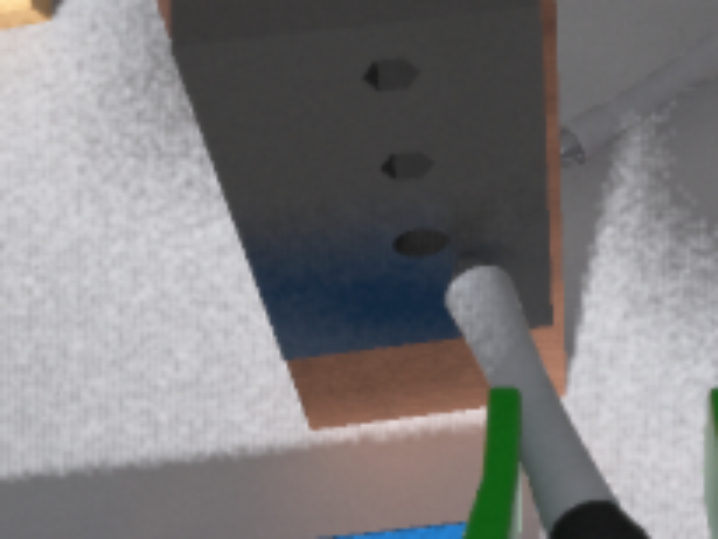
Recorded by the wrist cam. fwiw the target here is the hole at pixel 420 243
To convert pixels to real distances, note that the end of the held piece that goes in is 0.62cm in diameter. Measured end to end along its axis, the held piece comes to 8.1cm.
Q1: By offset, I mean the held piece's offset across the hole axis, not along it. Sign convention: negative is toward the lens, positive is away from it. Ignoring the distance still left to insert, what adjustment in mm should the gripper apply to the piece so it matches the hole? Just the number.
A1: -4.3
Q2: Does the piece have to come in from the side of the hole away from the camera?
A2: Yes
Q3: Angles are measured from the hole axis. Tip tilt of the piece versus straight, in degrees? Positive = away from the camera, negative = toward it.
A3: +18°
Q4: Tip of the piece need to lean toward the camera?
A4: Yes
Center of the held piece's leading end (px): (466, 263)
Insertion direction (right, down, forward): [-0.14, -0.81, 0.58]
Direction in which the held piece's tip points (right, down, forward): [-0.33, -0.55, 0.77]
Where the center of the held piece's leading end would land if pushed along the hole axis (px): (465, 255)
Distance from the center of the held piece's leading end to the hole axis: 7.0 mm
